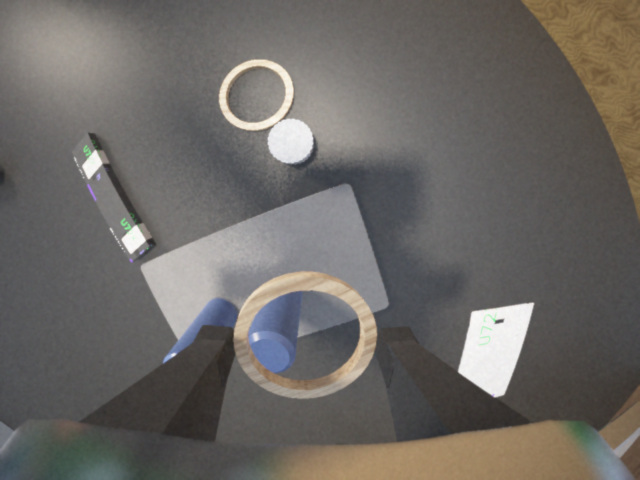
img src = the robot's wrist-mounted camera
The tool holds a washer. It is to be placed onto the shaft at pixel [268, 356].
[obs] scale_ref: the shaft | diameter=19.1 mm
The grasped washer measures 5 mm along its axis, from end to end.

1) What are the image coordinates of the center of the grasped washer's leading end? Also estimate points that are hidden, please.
(305, 336)
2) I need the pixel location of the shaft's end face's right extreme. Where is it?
(289, 360)
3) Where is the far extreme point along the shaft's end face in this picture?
(265, 372)
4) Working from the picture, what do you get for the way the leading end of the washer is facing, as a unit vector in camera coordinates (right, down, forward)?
[-0.12, -0.18, 0.98]
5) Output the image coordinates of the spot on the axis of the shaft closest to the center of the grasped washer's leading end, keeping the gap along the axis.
(260, 385)
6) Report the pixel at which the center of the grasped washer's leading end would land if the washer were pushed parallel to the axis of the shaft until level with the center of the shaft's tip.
(306, 310)
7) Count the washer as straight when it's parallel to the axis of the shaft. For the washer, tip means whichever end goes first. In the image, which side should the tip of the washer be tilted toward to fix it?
Right
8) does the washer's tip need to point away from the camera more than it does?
no
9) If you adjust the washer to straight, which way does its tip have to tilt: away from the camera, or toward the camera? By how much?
Toward the camera, 4 degrees
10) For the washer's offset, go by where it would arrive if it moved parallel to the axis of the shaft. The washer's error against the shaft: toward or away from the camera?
Toward
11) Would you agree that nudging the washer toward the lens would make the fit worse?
Yes
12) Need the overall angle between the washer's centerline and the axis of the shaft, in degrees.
7
